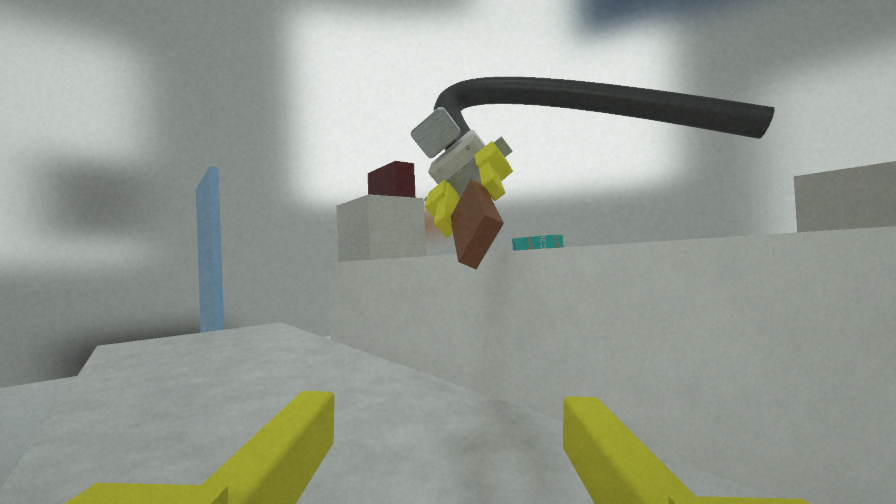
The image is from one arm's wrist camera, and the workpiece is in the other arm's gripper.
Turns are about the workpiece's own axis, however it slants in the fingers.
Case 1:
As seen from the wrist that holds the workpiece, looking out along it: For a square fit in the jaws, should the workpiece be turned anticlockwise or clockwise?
Anticlockwise
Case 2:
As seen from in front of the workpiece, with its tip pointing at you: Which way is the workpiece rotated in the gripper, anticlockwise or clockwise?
Anticlockwise
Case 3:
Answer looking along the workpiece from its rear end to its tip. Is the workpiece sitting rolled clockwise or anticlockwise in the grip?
Clockwise
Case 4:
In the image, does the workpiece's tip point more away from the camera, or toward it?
Toward
